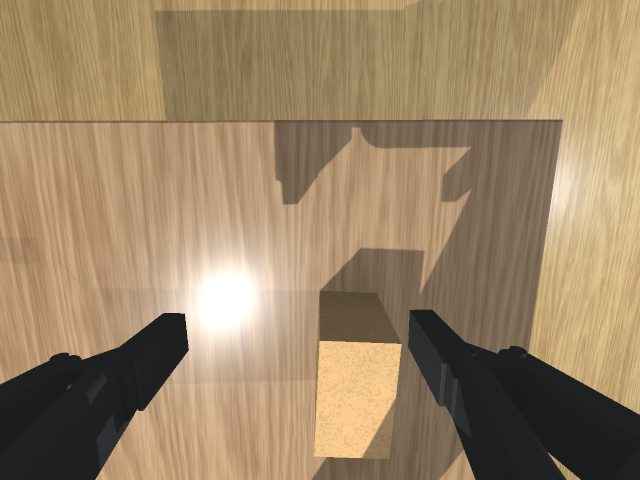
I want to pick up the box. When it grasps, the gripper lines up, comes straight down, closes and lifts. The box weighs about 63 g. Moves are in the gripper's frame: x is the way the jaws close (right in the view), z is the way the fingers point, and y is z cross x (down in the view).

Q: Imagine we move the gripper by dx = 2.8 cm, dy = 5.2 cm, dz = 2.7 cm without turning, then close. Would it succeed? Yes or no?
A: No

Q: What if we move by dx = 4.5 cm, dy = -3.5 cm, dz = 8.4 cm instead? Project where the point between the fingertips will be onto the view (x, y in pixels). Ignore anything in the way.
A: (372, 218)

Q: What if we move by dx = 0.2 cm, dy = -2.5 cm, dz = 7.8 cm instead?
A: (308, 236)

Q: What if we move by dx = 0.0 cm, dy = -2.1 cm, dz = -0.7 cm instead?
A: (295, 290)

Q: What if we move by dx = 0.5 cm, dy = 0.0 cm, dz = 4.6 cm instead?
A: (311, 290)

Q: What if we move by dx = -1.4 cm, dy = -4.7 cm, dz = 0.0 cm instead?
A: (258, 221)

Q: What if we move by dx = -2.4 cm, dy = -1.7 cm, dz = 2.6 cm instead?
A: (252, 274)

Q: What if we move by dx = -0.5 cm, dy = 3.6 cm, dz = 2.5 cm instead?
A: (293, 370)

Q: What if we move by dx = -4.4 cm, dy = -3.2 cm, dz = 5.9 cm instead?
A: (229, 232)
